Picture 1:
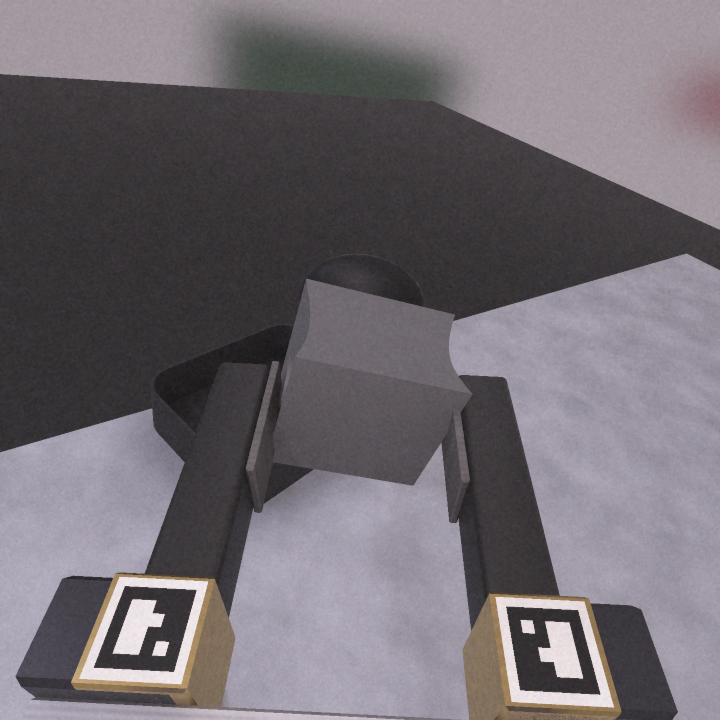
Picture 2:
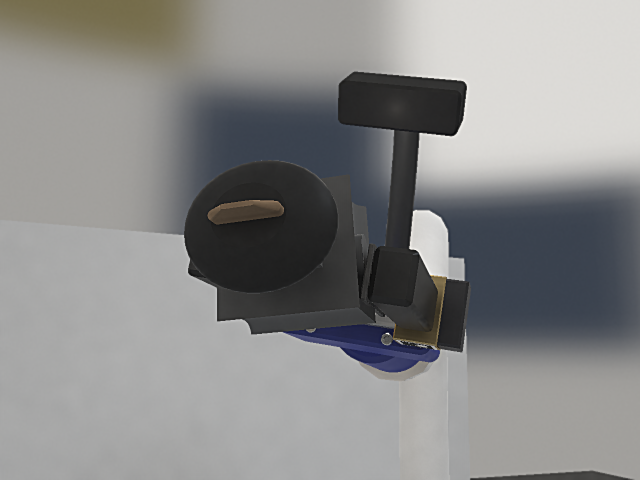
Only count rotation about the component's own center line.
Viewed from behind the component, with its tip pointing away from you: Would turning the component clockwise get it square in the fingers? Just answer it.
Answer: No

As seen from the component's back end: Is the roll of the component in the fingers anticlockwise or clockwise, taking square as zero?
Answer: Clockwise

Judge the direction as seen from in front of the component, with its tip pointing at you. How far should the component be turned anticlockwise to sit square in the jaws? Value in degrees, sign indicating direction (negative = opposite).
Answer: -14

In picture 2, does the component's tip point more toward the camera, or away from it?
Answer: Toward
